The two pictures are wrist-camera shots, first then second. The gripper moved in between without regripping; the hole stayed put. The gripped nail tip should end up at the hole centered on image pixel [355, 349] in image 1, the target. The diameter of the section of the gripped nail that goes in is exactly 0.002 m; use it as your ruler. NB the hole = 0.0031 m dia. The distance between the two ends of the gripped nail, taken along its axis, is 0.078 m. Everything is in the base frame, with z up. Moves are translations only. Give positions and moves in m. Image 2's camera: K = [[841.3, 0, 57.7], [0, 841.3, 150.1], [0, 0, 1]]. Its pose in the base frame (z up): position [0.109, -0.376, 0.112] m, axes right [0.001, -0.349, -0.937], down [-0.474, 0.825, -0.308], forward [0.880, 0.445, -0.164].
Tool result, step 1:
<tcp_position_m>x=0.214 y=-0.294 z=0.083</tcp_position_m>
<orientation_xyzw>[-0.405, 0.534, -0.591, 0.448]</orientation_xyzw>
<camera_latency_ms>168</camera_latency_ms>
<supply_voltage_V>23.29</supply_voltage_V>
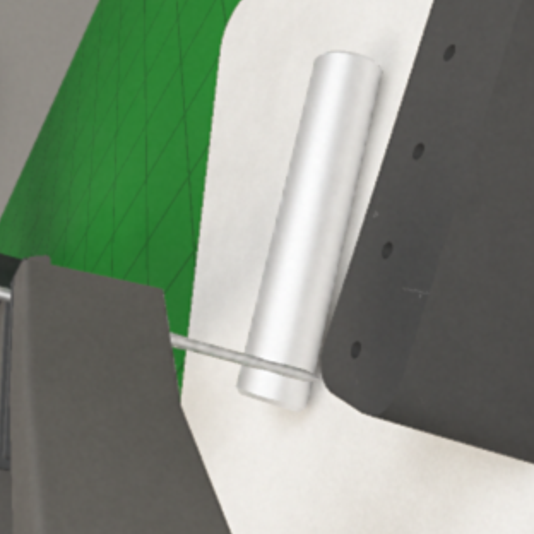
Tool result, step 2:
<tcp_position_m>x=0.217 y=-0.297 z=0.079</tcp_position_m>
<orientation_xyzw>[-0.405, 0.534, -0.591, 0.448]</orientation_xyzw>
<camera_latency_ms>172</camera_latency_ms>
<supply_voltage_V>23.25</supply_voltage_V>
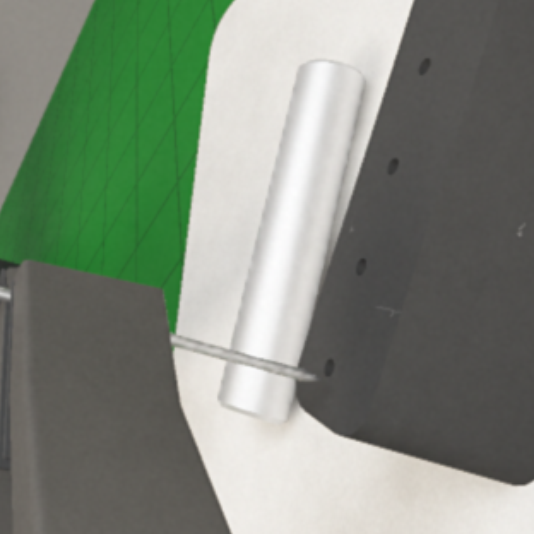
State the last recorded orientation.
[-0.405, 0.534, -0.591, 0.448]
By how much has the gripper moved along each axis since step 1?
x=0.003 y=-0.003 z=-0.004
